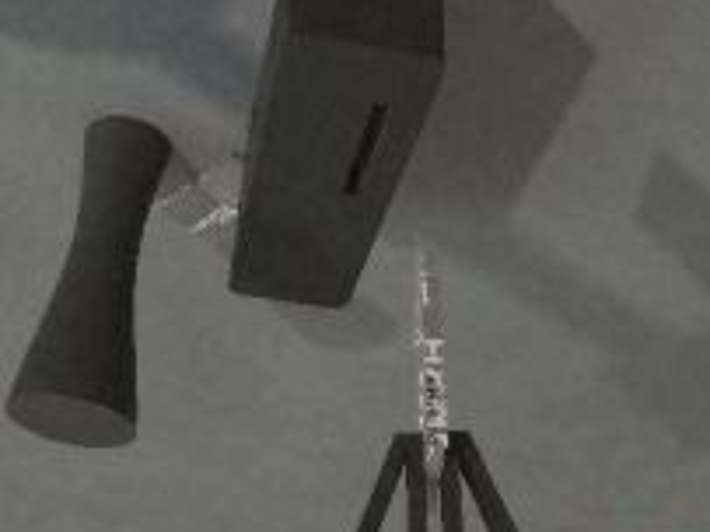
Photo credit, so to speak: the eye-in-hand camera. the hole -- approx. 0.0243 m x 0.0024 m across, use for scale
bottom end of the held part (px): (423, 271)
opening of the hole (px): (365, 154)
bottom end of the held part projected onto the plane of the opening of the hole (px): (423, 133)

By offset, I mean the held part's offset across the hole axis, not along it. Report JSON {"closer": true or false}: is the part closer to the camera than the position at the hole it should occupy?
{"closer": true}

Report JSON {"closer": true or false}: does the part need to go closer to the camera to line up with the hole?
{"closer": false}

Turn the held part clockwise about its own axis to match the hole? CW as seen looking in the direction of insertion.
yes

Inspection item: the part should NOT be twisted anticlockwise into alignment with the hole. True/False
True

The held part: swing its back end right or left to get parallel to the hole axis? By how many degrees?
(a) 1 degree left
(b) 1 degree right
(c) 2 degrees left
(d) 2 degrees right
c

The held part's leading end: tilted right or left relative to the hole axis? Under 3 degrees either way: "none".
none
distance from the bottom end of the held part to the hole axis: 11 mm
